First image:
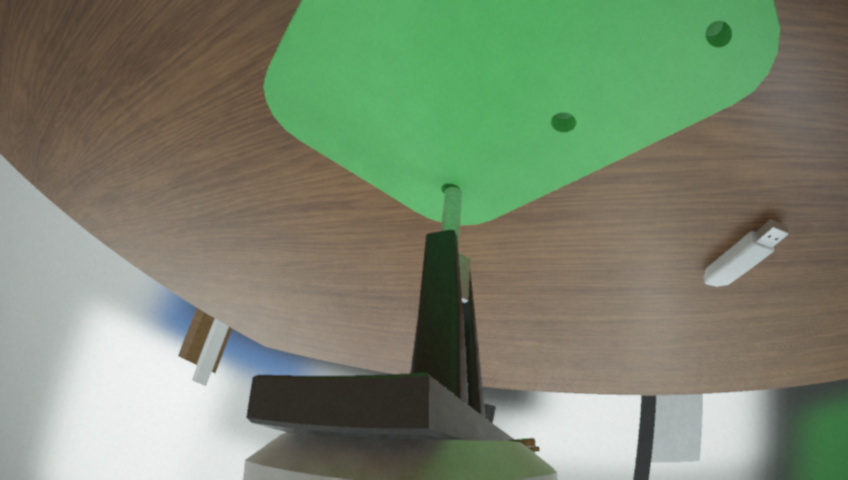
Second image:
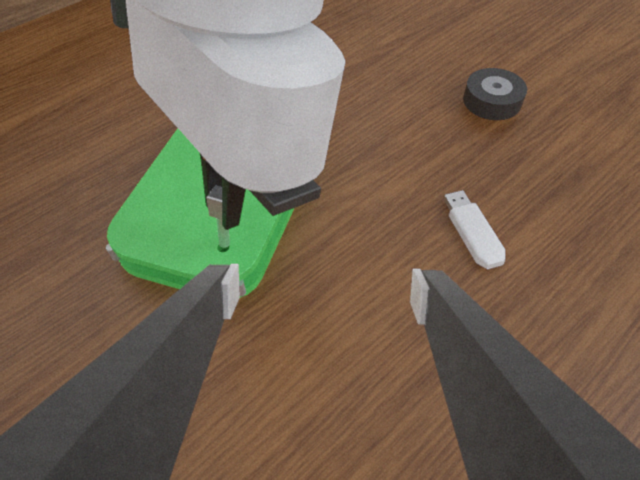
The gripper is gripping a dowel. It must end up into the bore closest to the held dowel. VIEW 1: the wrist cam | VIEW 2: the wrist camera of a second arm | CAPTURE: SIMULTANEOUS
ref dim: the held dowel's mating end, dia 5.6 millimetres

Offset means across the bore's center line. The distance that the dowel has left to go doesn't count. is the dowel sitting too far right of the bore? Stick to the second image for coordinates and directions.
yes
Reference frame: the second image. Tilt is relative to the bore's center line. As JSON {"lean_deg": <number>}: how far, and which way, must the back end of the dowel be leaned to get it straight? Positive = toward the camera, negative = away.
{"lean_deg": 2.0}
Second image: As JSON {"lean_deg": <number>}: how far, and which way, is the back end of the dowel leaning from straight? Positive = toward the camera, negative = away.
{"lean_deg": -2.0}
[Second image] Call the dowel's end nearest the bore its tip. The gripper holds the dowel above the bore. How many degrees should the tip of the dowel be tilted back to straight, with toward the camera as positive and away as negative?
-2.0°
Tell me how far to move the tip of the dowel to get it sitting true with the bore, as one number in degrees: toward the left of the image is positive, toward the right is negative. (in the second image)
-6.5°
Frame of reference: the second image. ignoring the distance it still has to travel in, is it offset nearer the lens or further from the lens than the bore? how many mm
further from the lens, 0.9 mm
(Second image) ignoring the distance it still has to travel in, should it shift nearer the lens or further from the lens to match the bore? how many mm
nearer the lens, 0.9 mm
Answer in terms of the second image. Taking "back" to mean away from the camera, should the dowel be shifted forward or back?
forward
